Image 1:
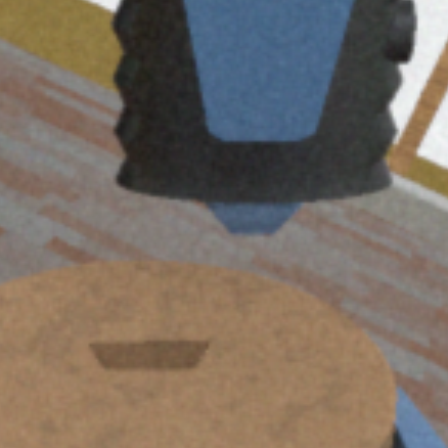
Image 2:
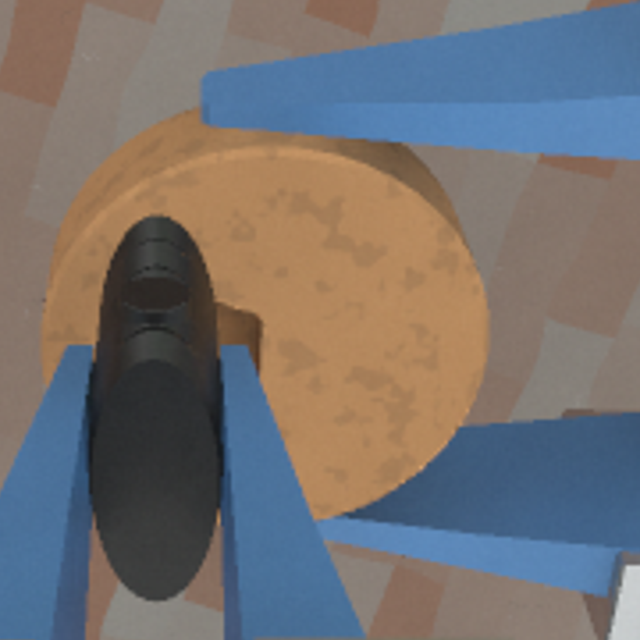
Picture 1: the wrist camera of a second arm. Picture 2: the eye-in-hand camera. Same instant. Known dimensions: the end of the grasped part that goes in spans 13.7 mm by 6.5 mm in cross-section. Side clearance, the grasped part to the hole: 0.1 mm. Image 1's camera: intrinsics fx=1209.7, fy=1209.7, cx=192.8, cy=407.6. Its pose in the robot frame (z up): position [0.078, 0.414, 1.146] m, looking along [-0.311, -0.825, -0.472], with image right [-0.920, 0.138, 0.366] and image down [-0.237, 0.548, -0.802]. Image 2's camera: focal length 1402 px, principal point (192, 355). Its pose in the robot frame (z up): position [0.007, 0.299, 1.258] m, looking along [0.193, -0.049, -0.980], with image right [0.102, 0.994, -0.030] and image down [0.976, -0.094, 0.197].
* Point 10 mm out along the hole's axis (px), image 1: (148, 275)
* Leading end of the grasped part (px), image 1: (252, 228)
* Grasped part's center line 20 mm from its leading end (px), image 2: (156, 414)
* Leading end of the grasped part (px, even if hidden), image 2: (158, 314)
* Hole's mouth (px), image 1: (149, 353)
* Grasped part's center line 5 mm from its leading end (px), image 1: (253, 188)
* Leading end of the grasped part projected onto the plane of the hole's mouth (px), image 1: (248, 313)
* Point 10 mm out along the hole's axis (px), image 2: (236, 395)
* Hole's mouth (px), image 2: (233, 351)
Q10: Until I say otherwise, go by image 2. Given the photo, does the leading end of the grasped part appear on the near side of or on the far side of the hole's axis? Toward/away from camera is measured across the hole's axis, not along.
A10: Near side
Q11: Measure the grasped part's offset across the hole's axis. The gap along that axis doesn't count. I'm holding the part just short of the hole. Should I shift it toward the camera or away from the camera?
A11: I should shift it away from the camera.
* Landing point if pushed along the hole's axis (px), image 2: (159, 267)
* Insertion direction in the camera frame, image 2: [-0.01, -0.54, 0.84]
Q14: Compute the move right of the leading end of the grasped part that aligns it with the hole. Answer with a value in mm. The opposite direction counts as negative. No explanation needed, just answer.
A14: 8.9
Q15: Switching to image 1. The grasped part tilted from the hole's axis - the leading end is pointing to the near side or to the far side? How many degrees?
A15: 0°
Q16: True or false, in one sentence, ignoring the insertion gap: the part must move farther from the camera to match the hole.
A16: False, it must not move farther from the camera.
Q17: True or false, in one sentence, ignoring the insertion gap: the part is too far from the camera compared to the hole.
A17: True, it is too far from the camera.
